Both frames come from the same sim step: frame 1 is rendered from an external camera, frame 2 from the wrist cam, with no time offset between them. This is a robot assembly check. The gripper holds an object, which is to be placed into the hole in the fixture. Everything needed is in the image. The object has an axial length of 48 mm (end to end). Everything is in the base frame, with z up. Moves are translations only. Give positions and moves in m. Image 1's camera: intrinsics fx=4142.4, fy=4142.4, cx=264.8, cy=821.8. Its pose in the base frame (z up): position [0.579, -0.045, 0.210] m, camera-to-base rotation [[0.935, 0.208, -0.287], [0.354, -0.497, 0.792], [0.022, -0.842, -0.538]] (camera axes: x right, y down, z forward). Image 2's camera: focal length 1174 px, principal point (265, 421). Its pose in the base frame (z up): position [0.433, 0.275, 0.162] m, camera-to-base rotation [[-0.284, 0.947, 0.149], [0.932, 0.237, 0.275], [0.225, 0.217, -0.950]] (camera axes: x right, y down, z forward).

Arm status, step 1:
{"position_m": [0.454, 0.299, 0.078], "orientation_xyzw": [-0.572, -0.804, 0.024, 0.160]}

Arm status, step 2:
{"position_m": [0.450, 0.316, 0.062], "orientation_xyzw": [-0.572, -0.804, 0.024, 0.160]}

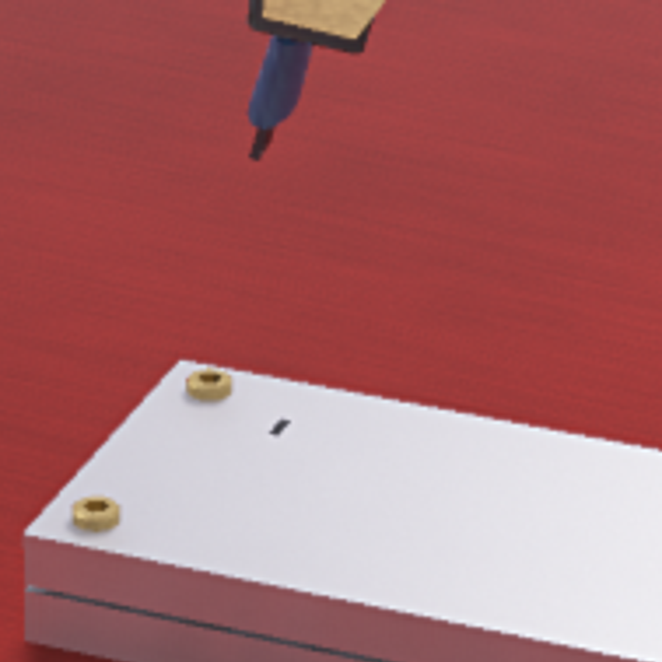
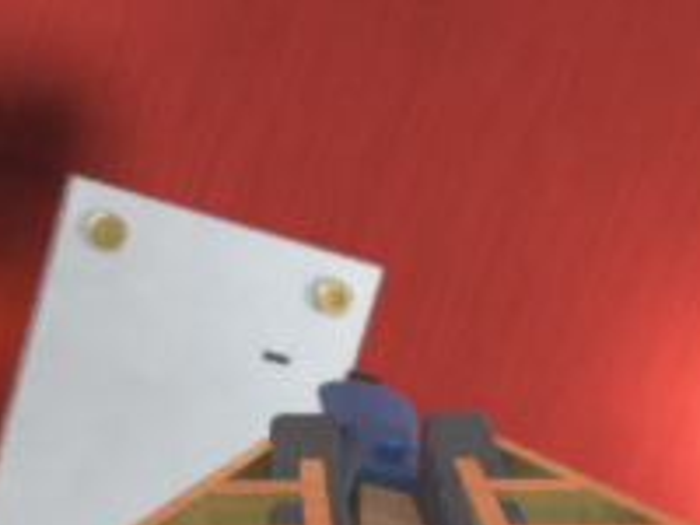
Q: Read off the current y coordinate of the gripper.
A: 0.316
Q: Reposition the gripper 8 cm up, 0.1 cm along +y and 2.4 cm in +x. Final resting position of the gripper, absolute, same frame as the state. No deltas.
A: [0.474, 0.317, 0.142]
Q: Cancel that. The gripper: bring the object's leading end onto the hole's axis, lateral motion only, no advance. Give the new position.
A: [0.453, 0.315, 0.062]
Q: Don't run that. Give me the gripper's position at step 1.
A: [0.454, 0.299, 0.078]
